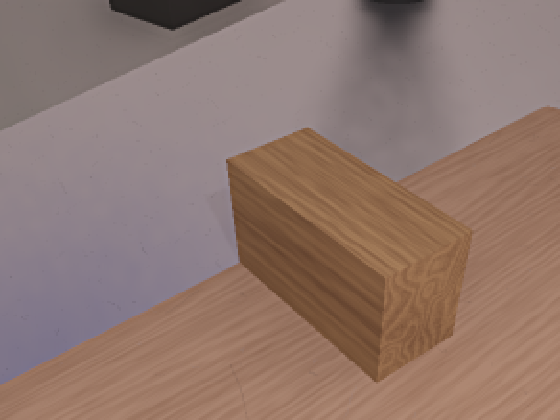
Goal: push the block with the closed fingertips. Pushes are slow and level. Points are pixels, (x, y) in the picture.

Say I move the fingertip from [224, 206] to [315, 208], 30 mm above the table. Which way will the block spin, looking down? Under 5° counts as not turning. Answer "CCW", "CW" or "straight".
CW
